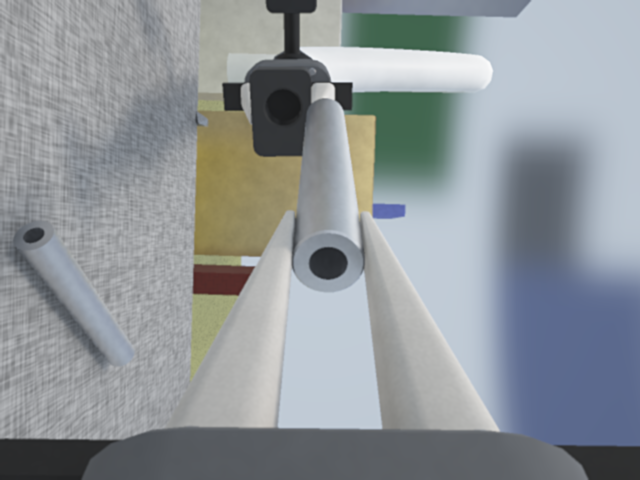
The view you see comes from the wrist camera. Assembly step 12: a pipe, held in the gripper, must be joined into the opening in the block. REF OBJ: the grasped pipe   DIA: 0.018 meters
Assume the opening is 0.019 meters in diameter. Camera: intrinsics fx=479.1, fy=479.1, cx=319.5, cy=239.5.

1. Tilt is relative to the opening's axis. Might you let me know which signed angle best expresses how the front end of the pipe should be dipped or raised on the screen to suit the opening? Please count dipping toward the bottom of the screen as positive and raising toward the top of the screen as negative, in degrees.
+5°
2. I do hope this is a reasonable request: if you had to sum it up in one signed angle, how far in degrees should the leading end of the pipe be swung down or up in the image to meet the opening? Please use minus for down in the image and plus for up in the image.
-5°
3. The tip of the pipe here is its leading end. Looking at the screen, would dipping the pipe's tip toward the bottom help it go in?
Yes
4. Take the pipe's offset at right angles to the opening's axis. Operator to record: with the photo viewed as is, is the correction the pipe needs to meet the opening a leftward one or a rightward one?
Leftward
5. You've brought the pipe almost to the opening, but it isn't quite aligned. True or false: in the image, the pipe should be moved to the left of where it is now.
True
